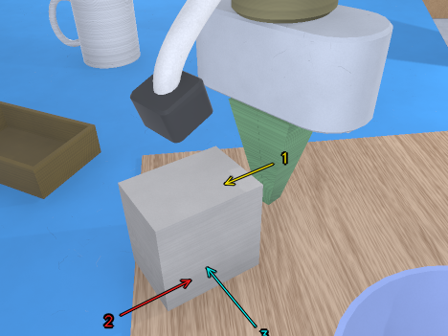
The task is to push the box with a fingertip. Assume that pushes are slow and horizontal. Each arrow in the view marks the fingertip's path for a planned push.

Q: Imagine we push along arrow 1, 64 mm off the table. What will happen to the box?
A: It slides along with almost no turn.
